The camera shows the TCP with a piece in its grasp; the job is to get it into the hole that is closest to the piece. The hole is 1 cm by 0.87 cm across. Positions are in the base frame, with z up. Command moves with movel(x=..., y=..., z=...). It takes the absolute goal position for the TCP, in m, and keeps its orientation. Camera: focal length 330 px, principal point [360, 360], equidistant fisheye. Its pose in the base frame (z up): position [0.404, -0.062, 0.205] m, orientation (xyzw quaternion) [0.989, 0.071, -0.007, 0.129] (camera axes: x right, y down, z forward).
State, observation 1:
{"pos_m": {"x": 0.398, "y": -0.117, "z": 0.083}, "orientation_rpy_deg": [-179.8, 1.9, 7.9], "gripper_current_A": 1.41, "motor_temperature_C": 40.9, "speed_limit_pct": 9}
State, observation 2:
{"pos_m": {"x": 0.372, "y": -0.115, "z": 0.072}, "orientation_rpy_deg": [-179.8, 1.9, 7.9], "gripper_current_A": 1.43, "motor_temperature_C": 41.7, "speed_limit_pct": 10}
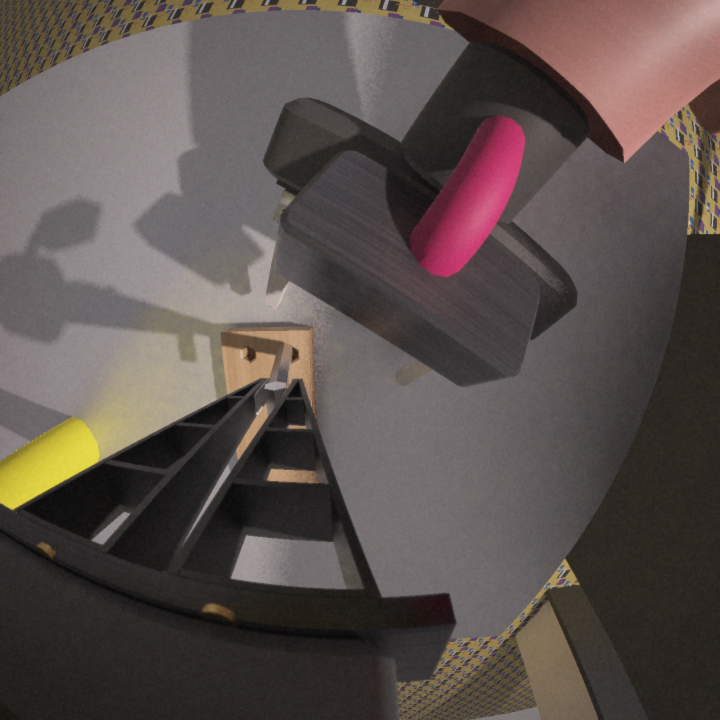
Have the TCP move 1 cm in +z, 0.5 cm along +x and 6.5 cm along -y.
movel(x=0.377, y=-0.180, z=0.082)

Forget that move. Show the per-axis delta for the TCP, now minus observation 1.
{"x": -0.026, "y": 0.002, "z": -0.011}
